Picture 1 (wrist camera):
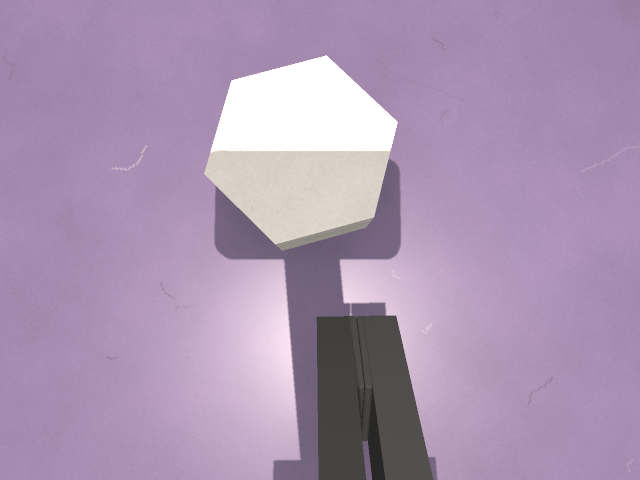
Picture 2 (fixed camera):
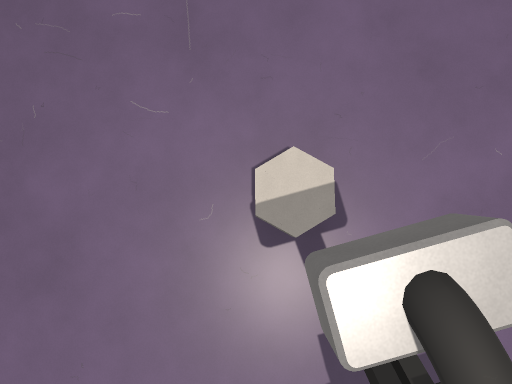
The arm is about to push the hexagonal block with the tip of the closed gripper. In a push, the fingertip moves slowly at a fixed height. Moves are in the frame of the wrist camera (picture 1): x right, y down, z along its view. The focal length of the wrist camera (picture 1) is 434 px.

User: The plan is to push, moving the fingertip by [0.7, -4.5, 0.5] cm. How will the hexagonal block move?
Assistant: It slides, and turns counterclockwise by about 25° (seen from above).

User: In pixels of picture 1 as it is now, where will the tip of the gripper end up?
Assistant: [377, 187]

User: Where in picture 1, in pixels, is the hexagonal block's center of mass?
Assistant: [302, 159]

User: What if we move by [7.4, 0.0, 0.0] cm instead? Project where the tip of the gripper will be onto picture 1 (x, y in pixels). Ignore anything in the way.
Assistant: [616, 343]

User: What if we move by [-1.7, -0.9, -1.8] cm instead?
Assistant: [292, 322]

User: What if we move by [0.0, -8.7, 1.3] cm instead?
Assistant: [351, 56]

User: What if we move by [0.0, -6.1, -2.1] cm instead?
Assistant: [362, 106]

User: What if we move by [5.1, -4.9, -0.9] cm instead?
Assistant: [549, 164]
